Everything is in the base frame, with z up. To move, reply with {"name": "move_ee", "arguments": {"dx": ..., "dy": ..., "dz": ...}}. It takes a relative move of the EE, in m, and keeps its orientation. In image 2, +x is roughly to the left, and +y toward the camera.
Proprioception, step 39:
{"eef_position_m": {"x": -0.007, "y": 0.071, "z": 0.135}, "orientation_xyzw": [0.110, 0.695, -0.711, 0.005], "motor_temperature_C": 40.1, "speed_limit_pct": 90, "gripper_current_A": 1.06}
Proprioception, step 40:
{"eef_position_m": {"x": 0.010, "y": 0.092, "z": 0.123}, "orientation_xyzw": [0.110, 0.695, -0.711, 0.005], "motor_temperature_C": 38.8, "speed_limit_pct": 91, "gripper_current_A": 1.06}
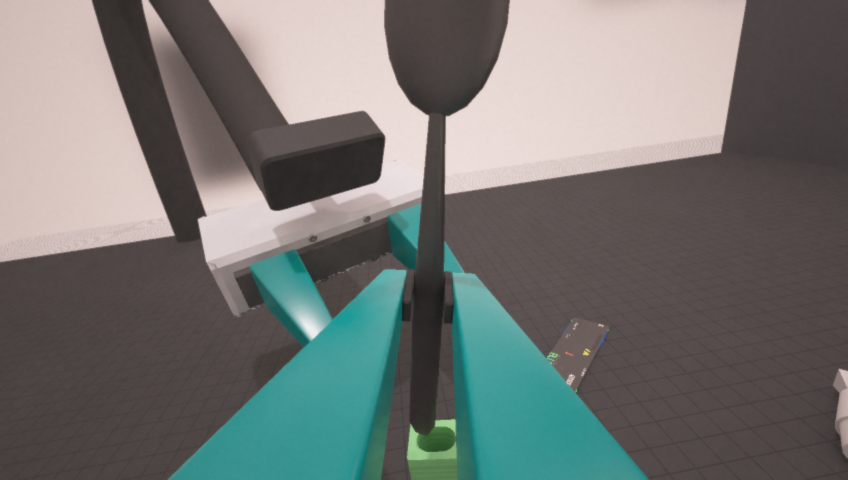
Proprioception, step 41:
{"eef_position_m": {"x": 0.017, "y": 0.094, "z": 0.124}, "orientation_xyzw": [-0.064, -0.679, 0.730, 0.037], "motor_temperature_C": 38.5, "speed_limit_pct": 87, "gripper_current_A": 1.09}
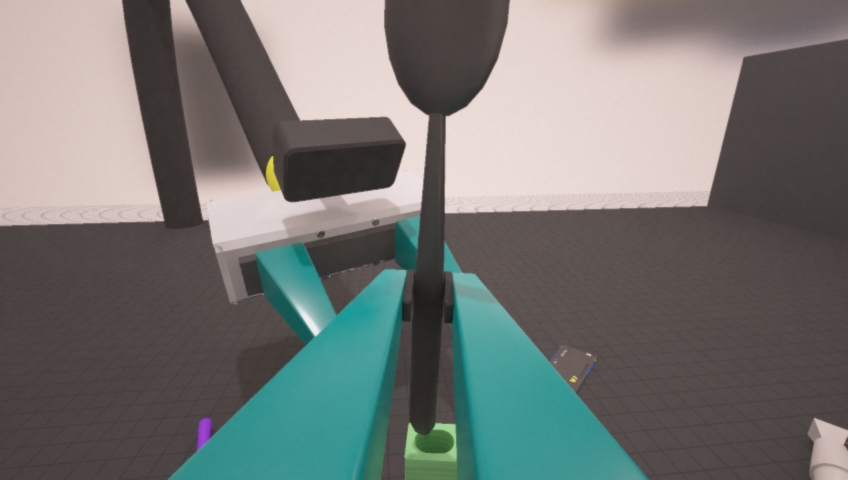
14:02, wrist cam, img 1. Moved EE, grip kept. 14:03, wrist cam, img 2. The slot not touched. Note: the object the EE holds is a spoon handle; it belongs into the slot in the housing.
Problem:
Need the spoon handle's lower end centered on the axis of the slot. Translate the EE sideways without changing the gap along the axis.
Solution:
{"name": "move_ee", "arguments": {"dx": -0.004, "dy": -0.001, "dz": 0.000}}
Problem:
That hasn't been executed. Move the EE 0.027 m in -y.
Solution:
{"name": "move_ee", "arguments": {"dx": 0.000, "dy": -0.027, "dz": 0.000}}
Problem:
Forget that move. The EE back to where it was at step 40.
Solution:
{"name": "move_ee", "arguments": {"dx": -0.007, "dy": -0.002, "dz": -0.001}}
